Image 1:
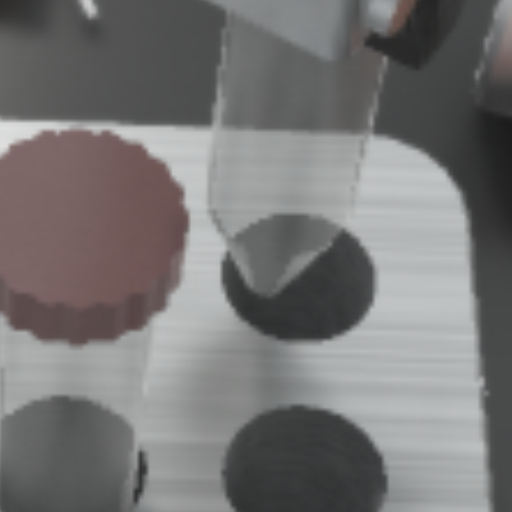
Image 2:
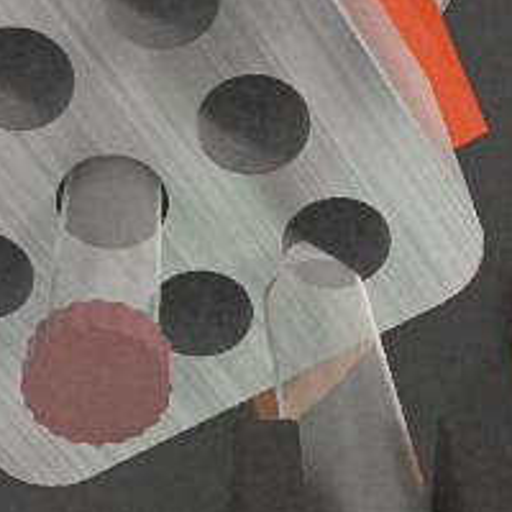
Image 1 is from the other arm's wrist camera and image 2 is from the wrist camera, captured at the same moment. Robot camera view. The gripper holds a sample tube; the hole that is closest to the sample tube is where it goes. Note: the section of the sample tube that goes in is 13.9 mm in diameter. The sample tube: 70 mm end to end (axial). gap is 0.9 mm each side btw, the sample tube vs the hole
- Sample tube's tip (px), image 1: (265, 282)
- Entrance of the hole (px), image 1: (298, 277)
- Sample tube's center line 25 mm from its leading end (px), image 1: (296, 100)
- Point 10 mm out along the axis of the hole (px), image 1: (312, 215)
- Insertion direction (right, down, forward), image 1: [-0.02, 0.46, 0.89]
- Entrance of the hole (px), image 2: (336, 243)
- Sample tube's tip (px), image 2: (302, 252)
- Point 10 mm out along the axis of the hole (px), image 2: (343, 285)
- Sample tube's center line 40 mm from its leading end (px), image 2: (347, 444)
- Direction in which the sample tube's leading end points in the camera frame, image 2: [-0.06, -0.42, 0.90]
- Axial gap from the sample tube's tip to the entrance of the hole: 4.0 mm
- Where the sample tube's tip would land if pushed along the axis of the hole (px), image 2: (300, 236)
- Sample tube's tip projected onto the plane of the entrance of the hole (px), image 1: (260, 305)

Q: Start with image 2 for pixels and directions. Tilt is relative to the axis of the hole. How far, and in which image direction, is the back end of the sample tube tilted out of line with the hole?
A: 3° to the right

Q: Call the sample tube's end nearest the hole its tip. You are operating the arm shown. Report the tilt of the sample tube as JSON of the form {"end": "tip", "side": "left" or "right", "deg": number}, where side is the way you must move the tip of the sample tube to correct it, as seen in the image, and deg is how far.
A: {"end": "tip", "side": "right", "deg": 3}

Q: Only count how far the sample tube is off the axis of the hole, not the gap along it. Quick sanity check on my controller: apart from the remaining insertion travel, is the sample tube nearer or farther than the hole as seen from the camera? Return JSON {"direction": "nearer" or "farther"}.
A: {"direction": "nearer"}

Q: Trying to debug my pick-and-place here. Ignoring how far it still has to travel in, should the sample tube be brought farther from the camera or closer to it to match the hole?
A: Farther

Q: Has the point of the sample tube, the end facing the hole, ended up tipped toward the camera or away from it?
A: Away from it

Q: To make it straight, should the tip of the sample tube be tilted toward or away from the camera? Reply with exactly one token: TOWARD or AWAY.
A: TOWARD
